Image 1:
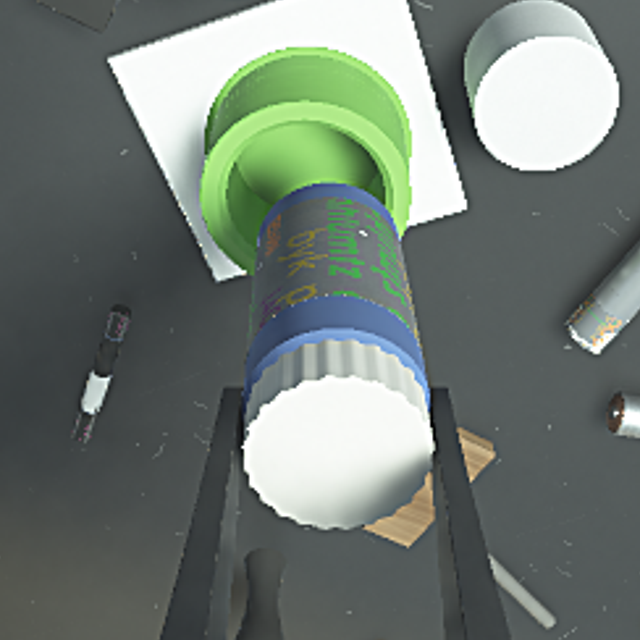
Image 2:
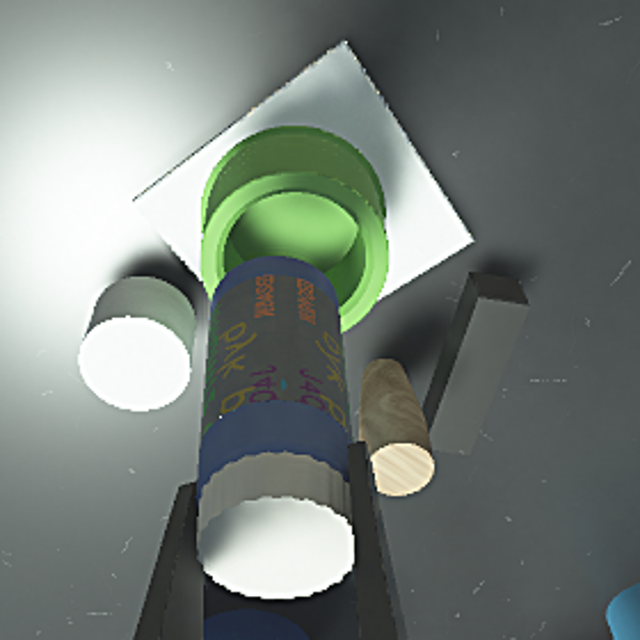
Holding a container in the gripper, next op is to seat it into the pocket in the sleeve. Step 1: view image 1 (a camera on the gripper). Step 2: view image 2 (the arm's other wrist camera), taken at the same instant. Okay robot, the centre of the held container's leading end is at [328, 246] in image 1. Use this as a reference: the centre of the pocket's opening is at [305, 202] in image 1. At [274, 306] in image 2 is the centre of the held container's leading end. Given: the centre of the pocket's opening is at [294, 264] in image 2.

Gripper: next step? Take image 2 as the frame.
Swing the container's back end 6° nearer to the camera, pivoting on its leading end. Shift the container 6 mm to the right. Then push it straight in.
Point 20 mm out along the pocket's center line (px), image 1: [303, 242]
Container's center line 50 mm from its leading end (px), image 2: [276, 434]
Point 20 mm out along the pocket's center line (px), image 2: [295, 297]
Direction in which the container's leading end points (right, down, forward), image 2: [-0.01, -0.69, 0.72]
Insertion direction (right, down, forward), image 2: [0.00, -0.61, 0.79]
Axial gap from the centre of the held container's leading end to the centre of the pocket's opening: 22 mm
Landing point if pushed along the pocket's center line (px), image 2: [274, 269]
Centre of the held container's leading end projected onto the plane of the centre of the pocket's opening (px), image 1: [328, 202]
